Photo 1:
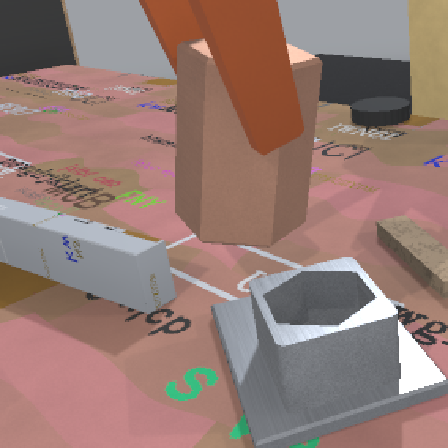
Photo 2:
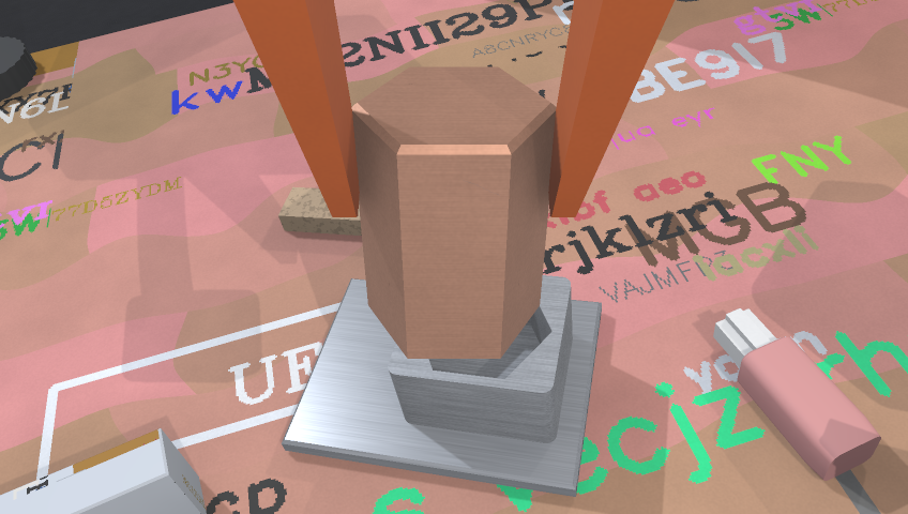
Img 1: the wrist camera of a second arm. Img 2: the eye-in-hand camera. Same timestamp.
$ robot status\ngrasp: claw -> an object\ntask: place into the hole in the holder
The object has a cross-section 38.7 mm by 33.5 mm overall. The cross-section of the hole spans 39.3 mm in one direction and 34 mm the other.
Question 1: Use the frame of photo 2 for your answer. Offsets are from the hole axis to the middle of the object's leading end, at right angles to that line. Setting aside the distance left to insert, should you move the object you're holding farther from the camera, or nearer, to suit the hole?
Farther
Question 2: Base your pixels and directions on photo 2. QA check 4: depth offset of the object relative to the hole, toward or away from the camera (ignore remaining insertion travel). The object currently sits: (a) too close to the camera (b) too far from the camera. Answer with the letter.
a
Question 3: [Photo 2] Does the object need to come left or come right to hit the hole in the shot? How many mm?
Right, 6.1 mm
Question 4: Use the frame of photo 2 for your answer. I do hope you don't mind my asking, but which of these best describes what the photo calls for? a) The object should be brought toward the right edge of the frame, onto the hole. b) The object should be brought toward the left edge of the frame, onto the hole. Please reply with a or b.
a
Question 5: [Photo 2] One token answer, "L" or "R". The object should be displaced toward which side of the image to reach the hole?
R
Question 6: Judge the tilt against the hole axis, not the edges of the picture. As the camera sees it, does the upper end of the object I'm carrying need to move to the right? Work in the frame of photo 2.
No
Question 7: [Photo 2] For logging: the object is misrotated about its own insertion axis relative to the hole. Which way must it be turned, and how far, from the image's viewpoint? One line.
clockwise 14 degrees
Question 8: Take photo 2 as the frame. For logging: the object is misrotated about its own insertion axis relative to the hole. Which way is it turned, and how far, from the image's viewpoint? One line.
counterclockwise 14 degrees
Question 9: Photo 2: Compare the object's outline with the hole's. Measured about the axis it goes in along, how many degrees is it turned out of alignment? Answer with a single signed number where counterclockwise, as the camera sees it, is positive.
+14 degrees
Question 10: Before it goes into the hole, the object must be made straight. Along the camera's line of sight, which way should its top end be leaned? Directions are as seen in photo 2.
Toward the camera
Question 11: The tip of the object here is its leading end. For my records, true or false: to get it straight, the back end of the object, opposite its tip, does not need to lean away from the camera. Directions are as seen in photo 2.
True
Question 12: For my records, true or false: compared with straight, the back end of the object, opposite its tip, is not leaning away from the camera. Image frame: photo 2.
False
